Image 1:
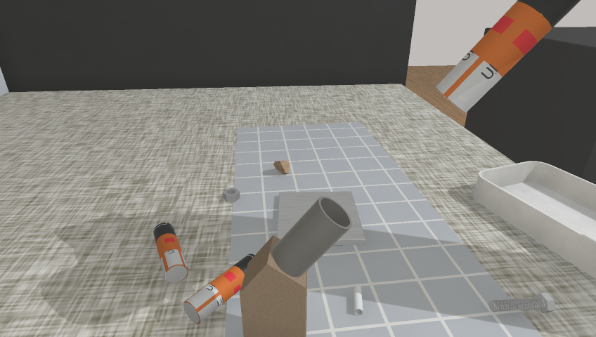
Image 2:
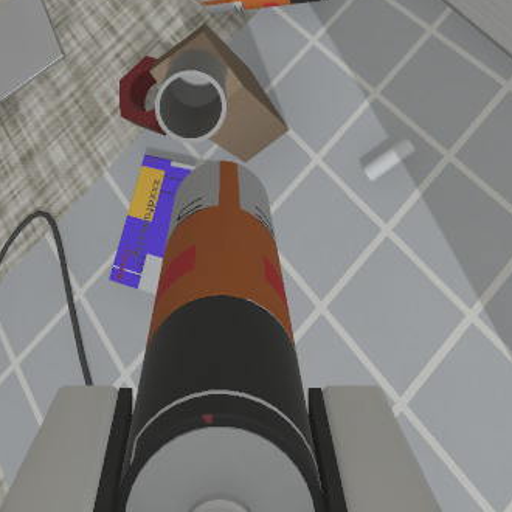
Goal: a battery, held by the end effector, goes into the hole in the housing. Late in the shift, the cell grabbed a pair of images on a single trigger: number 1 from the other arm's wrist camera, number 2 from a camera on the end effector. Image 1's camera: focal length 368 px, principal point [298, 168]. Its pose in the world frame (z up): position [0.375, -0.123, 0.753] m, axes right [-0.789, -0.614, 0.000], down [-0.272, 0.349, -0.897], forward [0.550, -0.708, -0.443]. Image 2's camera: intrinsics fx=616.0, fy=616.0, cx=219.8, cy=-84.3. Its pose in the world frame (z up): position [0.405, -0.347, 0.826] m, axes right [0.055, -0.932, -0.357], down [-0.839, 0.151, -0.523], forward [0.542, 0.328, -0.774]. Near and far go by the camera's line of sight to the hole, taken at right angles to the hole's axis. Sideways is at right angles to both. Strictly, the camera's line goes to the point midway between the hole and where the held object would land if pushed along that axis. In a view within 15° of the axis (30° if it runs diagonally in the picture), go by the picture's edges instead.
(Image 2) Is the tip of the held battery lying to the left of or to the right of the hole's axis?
right
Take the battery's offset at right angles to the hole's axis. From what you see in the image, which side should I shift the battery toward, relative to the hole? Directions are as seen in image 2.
The left
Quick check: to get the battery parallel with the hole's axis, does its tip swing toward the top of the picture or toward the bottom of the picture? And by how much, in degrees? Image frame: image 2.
0 degrees
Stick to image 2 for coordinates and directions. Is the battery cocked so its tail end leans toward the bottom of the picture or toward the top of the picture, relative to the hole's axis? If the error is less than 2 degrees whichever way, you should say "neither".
neither
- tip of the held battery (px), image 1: [449, 100]
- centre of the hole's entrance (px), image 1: [335, 212]
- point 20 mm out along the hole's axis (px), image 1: [360, 186]
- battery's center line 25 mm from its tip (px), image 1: [492, 57]
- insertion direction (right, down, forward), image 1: [-0.60, 0.70, 0.39]
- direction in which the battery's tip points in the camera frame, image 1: [-0.60, 0.70, 0.39]
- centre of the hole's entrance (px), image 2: [190, 106]
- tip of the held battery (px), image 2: [221, 208]
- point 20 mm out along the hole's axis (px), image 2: [187, 124]
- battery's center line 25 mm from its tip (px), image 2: [221, 278]
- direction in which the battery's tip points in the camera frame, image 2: [0.00, 0.05, 1.00]
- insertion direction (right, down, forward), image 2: [0.00, 0.05, 1.00]
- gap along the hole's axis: 77 mm
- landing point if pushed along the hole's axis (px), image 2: [221, 105]
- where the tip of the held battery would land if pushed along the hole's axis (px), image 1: [343, 209]
